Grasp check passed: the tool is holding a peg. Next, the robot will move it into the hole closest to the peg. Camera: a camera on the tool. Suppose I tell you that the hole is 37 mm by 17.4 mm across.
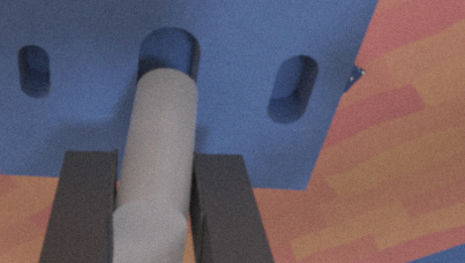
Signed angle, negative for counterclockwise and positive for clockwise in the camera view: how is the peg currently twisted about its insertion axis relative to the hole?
-3°
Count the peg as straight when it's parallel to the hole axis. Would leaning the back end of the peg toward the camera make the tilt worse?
No
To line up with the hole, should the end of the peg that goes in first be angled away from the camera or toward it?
away
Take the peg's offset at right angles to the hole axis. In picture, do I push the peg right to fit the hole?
Yes
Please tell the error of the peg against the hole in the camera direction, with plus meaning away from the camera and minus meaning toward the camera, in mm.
+4.9 mm
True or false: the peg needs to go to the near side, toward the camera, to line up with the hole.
True
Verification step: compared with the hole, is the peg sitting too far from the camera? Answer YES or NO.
YES
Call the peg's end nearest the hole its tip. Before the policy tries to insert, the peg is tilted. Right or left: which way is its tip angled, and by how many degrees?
Right, 7 degrees
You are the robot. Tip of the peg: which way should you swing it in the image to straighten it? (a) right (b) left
b
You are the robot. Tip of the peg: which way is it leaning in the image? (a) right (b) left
a
